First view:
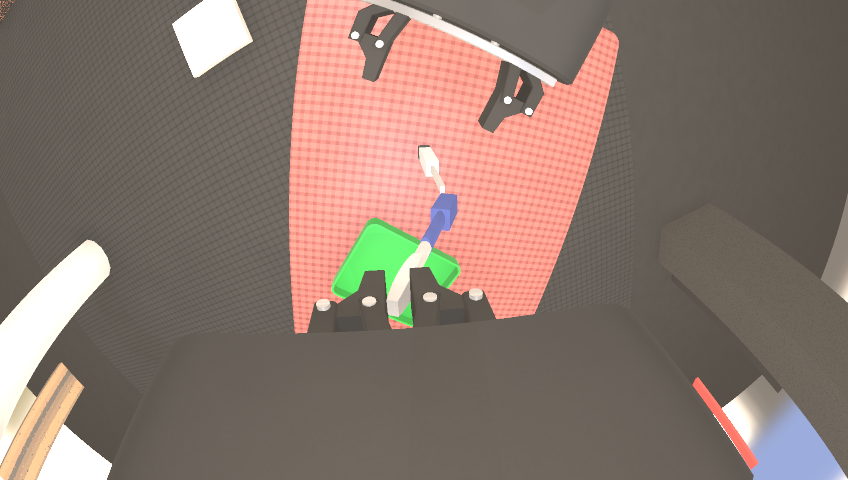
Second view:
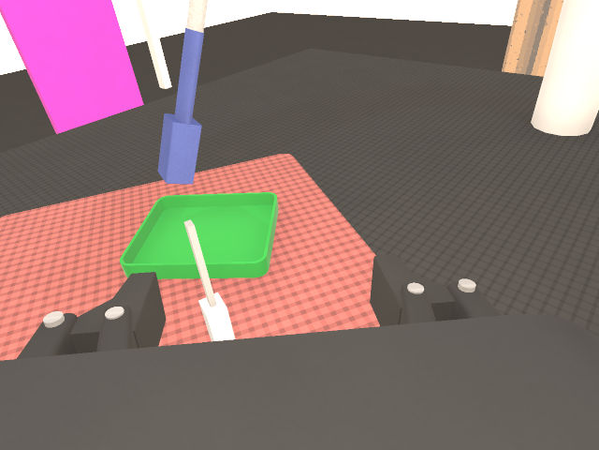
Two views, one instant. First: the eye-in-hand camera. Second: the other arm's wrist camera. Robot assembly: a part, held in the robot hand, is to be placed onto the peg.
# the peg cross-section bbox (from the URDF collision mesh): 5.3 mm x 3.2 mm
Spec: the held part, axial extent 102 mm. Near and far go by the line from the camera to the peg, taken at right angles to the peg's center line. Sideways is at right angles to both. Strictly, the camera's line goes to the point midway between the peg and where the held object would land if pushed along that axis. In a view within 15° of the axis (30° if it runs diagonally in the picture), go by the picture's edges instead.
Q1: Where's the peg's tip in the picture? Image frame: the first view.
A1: (442, 189)

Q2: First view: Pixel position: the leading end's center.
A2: (448, 203)

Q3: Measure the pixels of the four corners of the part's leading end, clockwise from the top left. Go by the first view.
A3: (440, 192), (457, 194), (457, 213), (440, 212)

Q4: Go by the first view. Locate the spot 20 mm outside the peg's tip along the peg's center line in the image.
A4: (448, 200)

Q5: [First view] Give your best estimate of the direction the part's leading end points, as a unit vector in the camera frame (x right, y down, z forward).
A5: [0.27, -0.46, 0.85]

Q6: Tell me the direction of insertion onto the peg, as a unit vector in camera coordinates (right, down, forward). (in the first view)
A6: [-0.11, -0.46, 0.88]

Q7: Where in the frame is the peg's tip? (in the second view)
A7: (189, 223)

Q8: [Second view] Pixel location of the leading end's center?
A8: (175, 178)

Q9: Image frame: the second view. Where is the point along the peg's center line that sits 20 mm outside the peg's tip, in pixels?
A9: (177, 184)

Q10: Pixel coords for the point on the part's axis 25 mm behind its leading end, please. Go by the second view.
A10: (183, 117)

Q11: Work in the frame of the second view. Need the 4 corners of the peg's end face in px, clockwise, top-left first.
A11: (183, 222), (190, 219), (194, 225), (187, 227)

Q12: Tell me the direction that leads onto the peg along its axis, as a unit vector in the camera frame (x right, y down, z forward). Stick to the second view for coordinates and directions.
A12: [0.07, 0.81, 0.59]

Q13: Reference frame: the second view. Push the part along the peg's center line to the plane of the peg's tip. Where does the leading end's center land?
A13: (188, 222)

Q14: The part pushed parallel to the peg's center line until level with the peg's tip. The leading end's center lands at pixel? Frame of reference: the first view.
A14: (442, 191)

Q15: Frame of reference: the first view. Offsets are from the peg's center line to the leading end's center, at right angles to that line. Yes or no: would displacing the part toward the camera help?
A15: Yes

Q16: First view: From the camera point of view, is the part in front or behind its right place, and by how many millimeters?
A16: Behind, 1 mm

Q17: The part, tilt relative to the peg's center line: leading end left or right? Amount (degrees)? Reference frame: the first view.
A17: right, 20°

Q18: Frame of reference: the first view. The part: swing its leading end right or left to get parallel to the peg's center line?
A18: left

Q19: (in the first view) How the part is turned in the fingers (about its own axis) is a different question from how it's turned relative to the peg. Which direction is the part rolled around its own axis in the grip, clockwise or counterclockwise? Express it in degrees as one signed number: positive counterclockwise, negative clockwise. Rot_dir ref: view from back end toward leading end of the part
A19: 1
